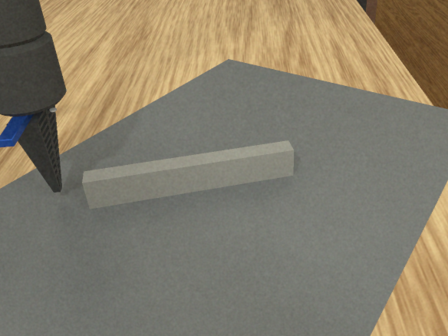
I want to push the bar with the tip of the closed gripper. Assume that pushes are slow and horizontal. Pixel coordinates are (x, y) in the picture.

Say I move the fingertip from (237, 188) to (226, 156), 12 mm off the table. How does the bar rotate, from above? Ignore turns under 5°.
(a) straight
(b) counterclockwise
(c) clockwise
b
